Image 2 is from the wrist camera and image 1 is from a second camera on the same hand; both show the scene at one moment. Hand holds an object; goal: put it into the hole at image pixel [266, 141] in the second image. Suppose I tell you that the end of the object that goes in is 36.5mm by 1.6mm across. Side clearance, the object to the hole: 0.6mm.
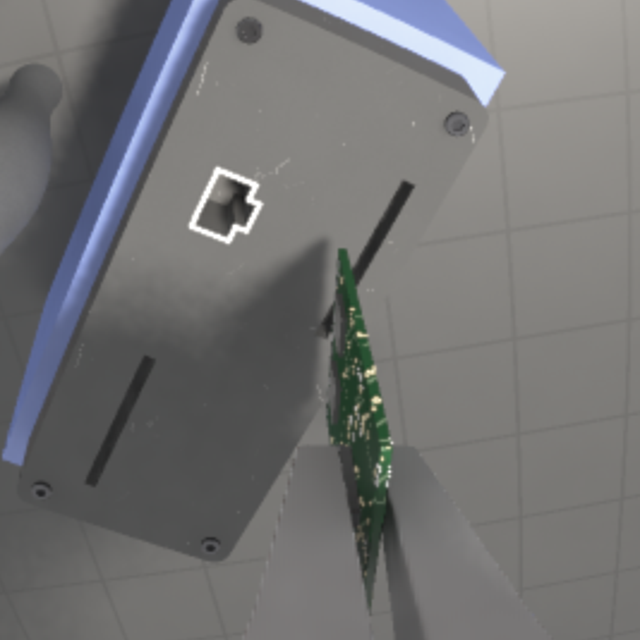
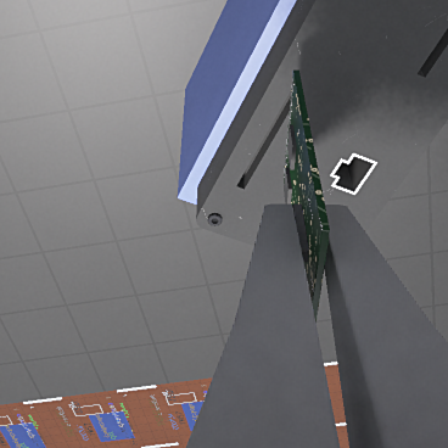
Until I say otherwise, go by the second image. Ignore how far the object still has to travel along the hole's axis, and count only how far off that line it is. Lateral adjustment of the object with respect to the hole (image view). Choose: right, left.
Left

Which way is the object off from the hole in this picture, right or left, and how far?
Right, 7 mm

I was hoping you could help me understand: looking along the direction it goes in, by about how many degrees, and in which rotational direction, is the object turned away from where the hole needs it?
23° counterclockwise

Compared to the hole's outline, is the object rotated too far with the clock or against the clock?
against

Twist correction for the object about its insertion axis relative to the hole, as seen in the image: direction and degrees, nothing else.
clockwise 23°

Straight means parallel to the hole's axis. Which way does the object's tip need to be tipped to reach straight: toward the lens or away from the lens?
Away from the lens, by 2°.

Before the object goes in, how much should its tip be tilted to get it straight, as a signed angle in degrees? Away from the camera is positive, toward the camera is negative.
+2°

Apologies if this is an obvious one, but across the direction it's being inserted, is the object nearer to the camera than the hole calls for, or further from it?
nearer
